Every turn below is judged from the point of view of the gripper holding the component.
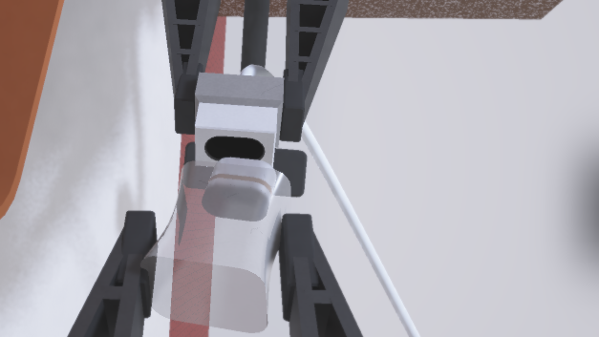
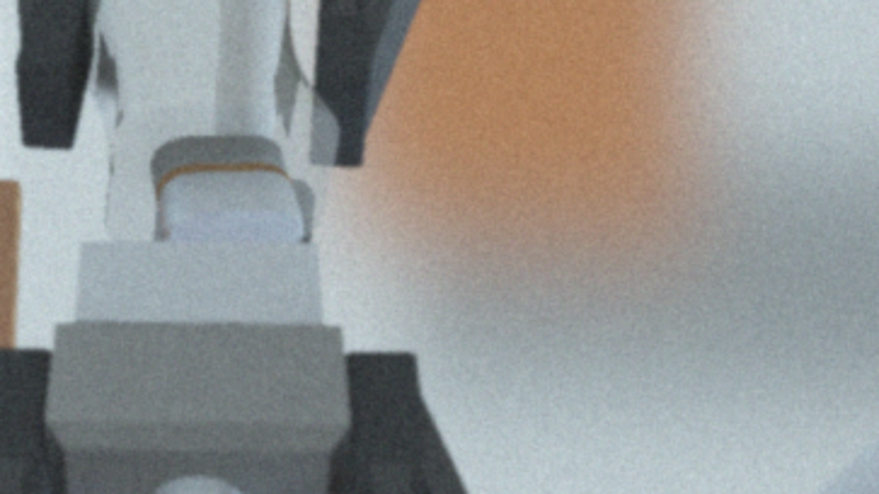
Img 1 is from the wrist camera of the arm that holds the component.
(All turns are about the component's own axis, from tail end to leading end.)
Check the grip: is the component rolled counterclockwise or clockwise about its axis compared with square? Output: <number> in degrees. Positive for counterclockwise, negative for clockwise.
6
